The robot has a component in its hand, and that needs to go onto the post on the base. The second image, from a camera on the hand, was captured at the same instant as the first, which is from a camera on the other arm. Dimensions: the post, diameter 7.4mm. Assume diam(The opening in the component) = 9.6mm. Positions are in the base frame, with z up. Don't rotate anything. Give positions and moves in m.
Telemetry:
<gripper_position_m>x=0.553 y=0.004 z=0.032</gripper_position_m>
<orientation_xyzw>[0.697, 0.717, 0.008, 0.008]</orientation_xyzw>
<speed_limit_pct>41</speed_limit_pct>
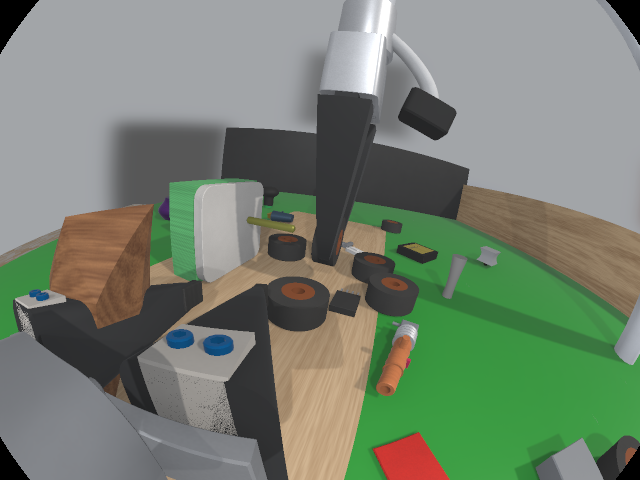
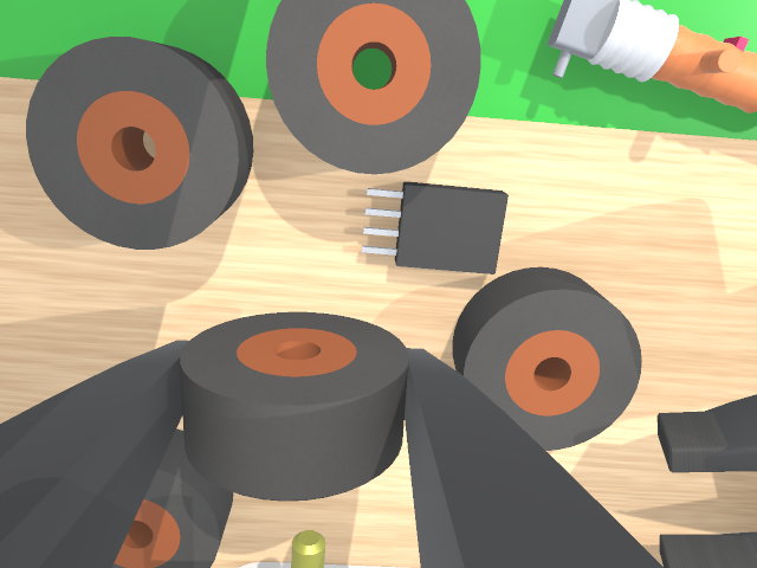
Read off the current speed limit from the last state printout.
41%
